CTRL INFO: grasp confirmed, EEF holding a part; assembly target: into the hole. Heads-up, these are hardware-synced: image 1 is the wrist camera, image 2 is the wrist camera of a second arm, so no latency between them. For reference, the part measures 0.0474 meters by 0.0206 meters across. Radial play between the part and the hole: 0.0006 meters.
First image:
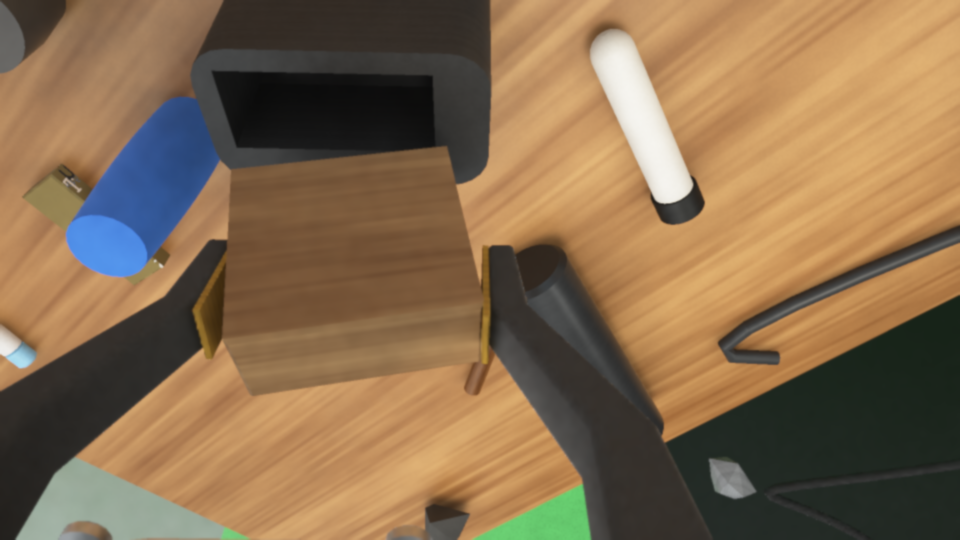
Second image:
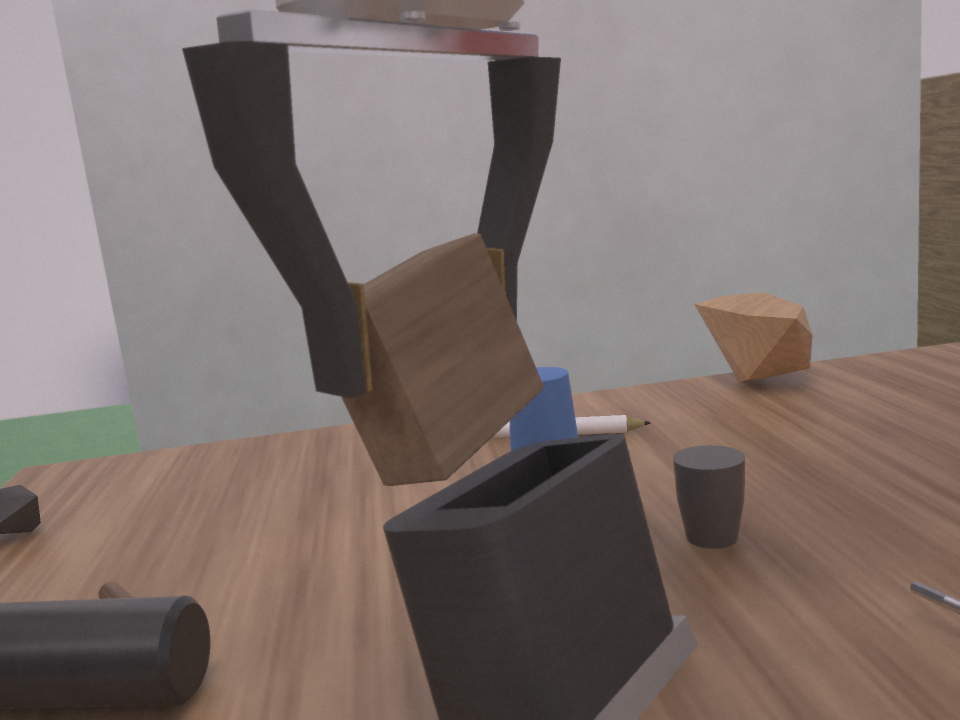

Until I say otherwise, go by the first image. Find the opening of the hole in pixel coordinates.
(329, 113)

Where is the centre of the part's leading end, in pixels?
(347, 188)

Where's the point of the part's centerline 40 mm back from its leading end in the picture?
(360, 328)

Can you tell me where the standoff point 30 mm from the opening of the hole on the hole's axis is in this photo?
(307, 205)

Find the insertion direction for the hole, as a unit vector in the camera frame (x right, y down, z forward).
[0.00, -0.77, 0.64]

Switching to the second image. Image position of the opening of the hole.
(527, 472)

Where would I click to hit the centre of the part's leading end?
(469, 436)

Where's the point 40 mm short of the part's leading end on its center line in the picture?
(405, 294)

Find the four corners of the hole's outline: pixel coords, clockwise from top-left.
(435, 509), (544, 445), (610, 439), (506, 506)

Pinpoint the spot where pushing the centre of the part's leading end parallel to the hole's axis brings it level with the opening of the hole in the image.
(481, 480)

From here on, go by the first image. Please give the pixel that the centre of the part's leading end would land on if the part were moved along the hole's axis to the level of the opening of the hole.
(353, 154)

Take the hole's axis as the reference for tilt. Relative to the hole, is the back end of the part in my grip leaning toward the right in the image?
Yes

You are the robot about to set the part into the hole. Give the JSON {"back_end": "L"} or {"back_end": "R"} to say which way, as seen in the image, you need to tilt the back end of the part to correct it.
{"back_end": "L"}

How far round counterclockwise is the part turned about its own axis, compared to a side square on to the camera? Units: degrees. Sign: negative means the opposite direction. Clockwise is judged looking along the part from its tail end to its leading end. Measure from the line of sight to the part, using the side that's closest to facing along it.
3

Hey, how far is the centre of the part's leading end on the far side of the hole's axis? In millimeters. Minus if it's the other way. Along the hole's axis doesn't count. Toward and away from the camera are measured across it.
10.5

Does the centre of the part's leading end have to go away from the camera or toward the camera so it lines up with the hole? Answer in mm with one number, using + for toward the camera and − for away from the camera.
10.5

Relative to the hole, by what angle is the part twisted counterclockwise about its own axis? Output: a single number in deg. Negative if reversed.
0

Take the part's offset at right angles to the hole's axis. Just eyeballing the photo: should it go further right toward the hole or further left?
It should go further left.
